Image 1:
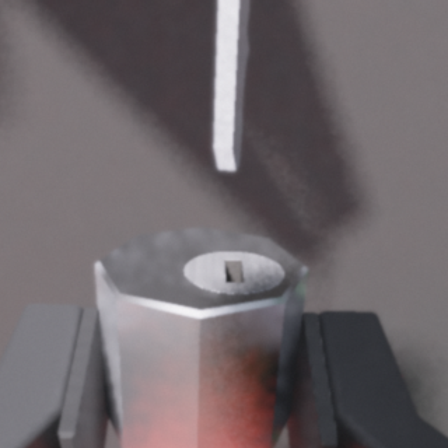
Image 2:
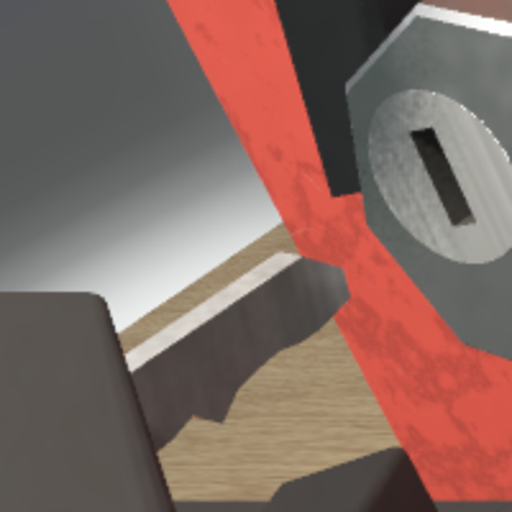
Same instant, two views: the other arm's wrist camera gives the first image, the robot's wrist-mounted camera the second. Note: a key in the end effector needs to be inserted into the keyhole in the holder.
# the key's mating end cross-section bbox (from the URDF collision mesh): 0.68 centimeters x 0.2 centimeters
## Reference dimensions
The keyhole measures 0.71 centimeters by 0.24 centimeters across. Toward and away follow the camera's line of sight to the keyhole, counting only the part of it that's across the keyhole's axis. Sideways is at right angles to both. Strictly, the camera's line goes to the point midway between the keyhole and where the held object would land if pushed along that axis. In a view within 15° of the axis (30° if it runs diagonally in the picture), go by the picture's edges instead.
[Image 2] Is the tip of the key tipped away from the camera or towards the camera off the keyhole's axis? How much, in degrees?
0°
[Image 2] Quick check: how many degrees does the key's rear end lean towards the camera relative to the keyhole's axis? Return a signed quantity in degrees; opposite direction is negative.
0
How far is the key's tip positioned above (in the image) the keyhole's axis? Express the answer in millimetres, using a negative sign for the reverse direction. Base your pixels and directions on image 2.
-1.5
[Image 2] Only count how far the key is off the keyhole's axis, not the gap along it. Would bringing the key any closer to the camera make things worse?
Yes
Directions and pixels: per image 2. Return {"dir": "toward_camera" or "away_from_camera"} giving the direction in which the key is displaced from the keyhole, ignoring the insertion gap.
{"dir": "toward_camera"}
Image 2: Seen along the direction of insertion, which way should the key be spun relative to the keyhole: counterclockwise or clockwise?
It should be spun counterclockwise.
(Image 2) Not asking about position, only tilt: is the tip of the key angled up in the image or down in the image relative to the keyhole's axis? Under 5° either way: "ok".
ok
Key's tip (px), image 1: (228, 167)
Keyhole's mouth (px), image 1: (234, 271)
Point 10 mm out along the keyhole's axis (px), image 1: (238, 194)
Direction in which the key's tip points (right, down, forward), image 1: [-0.01, 0.86, 0.50]
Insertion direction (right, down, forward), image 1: [-0.01, 0.86, 0.50]
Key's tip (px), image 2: (335, 280)
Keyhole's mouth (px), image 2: (443, 177)
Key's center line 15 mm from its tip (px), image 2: (170, 394)
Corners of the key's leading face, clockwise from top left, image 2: (319, 263), (343, 268), (350, 296), (327, 292)
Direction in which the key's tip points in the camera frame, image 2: [0.74, -0.40, 0.55]
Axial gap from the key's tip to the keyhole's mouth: 12.9 mm
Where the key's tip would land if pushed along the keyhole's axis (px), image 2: (463, 191)
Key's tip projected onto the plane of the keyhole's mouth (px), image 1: (224, 267)
